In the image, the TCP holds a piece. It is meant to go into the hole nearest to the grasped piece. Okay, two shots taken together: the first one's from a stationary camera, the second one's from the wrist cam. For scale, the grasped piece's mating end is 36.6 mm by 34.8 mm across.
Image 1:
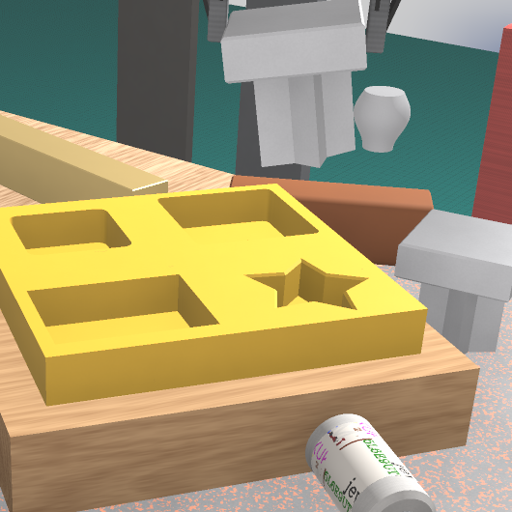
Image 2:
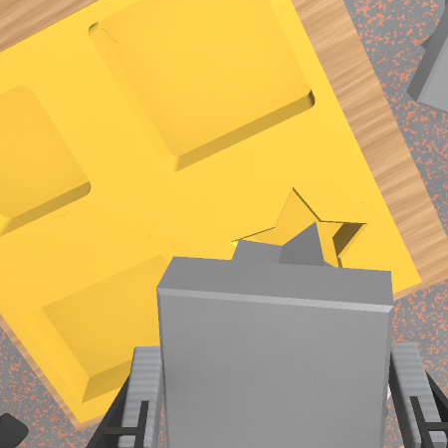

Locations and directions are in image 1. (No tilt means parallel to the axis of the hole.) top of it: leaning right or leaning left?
left
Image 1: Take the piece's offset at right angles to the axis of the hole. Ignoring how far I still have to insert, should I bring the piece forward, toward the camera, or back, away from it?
I should bring it forward.
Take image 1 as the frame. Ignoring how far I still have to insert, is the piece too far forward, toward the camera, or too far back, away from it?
It's too far back.
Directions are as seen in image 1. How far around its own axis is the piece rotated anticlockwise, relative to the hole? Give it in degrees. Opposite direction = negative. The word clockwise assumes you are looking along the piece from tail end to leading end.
-26
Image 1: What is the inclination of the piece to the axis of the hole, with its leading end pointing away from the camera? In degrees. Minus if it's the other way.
0
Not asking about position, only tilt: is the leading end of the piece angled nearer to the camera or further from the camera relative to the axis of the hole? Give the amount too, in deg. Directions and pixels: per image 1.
0 degrees
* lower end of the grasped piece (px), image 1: x=304, y=154
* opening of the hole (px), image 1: x=309, y=285
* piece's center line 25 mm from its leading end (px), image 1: x=299, y=89
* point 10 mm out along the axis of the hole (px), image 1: x=311, y=261
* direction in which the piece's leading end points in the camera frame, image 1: [0.13, 0.89, 0.44]
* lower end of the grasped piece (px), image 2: x=293, y=278
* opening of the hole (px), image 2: x=301, y=252
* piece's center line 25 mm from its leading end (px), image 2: x=284, y=327
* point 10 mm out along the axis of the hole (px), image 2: x=303, y=266
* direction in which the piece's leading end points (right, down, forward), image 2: [0.17, -0.34, 0.92]
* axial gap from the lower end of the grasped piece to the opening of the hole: 46.3 mm
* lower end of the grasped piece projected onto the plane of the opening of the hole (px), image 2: x=284, y=209
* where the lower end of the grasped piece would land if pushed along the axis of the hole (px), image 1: x=293, y=266
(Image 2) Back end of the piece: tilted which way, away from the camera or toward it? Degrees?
Toward the camera, 2°
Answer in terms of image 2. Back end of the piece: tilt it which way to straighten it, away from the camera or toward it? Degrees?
Away from the camera, 2°
